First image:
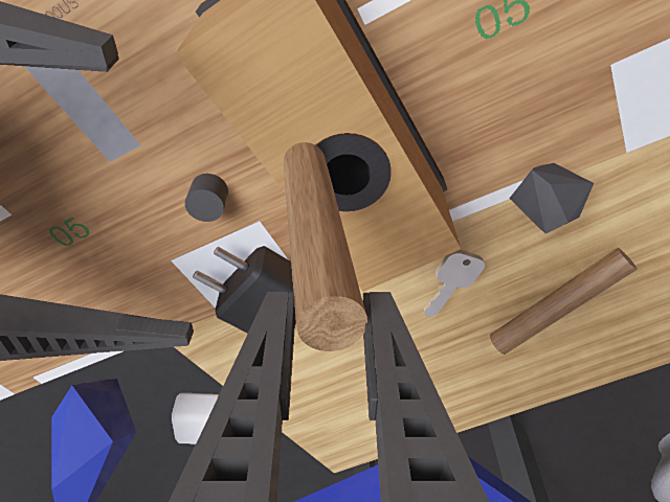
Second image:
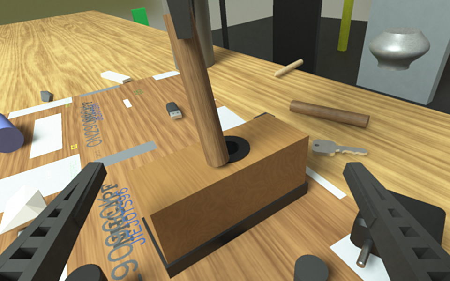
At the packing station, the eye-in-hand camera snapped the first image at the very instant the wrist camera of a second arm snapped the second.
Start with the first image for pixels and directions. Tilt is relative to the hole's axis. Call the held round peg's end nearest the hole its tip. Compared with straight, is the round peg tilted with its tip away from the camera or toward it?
It's tilted with its tip away from the camera.

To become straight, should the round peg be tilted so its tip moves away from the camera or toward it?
It should be tilted so its tip moves toward the camera.

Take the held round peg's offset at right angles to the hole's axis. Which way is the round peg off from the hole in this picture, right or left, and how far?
Left, 14 mm

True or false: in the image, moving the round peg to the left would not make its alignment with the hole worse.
False

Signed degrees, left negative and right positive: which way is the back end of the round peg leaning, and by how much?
+6°

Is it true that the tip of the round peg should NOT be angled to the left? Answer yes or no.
yes

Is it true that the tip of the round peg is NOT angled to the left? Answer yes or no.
no

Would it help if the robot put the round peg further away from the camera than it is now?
Yes

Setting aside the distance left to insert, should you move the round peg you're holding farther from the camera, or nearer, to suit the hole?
Farther
